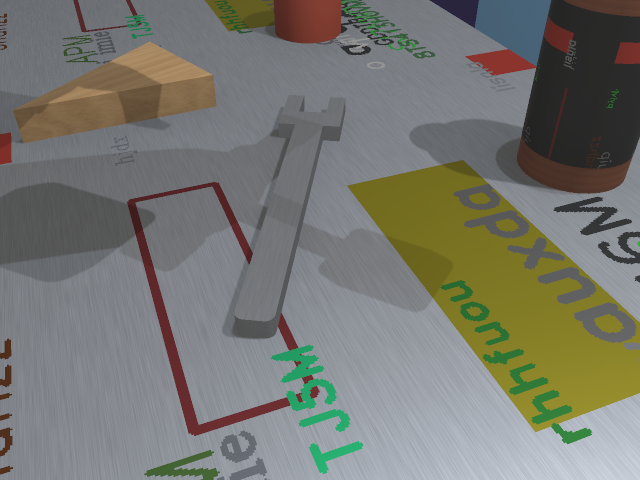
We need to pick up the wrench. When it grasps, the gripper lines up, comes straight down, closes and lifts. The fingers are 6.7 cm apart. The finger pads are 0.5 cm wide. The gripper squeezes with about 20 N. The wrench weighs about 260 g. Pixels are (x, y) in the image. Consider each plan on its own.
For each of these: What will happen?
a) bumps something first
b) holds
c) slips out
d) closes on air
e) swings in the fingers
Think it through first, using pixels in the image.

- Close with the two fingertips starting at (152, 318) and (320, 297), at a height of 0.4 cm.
Way in: clear.
The fingers overlap it by 0.5 cm from their tips.
Width at the pads: 1.8 cm
Once gripped, the pads press on it about 20° from head-on.
Weight: about 260 g
Center of mass: (295, 180), 9.2 cm horizontally from the middle of where it's gripped
That's more twist than the pads can resist.
Answer: e

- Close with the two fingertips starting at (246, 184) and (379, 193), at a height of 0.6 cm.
Way in: clear.
The fingers overlap it by 0.4 cm from their tips.
Width at the pads: 1.5 cm
Once gripped, the pads press on it head-on.
Weight: about 260 g
Center of mass: (295, 180), 0.8 cm horizontally from the middle of where it's gripped
The pads can hold that.
Answer: b

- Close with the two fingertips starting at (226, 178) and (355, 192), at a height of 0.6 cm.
Way in: clear.
The fingers overlap it by 0.4 cm from their tips.
Width at the pads: 1.5 cm
Once gripped, the pads press on it head-on.
Weight: about 260 g
Center of mass: (295, 180), 0.7 cm horizontally from the middle of where it's gripped
The pads can hold that.
Answer: b

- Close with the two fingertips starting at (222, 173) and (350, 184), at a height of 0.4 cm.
Way in: clear.
The fingers overlap it by 0.5 cm from their tips.
Width at the pads: 1.5 cm
Once gripped, the pads press on it head-on.
Weight: about 260 g
Center of mass: (295, 180), 0.1 cm horizontally from the middle of where it's gripped
The pads can hold that.
Answer: b

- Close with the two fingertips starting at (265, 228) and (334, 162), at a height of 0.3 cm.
Way in: a finger hits the wrench at (268, 219).
Answer: a
